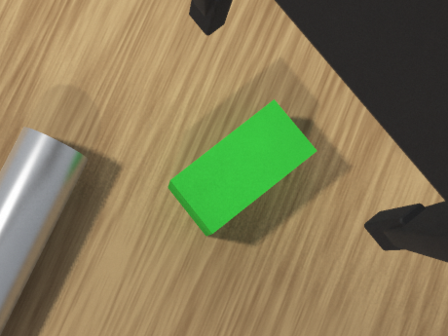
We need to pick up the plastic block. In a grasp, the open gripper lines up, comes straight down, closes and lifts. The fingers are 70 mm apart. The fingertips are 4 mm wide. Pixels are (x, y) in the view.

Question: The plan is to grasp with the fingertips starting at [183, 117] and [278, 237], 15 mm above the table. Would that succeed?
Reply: Yes
